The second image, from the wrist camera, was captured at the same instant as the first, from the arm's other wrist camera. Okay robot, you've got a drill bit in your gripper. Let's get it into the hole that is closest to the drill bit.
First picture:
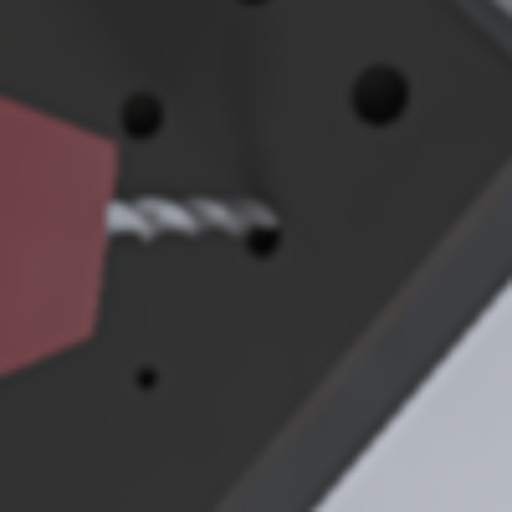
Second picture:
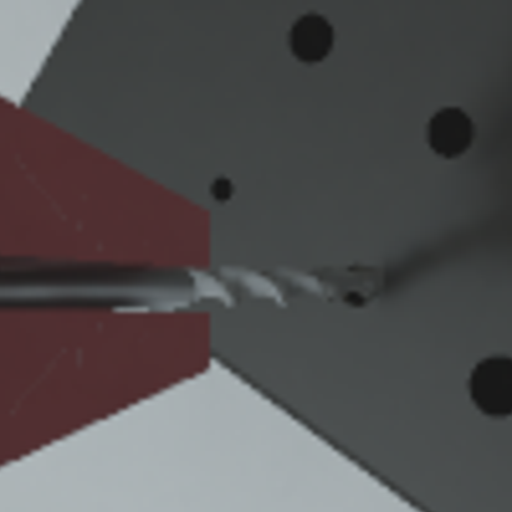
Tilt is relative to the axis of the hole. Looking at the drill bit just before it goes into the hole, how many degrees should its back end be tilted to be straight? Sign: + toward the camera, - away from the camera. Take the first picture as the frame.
-2.0°
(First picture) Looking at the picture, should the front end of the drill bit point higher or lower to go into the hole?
lower
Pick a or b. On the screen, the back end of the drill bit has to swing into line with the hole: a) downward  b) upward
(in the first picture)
b
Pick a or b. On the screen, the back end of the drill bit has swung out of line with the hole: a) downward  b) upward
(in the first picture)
a
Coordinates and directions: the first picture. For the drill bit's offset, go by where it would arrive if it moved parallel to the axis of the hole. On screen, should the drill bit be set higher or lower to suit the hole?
lower
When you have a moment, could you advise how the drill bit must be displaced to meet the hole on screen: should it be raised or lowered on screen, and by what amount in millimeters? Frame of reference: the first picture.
Lowered, 2.0 mm
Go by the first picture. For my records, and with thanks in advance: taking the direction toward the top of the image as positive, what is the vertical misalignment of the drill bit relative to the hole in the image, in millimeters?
+2.0 mm
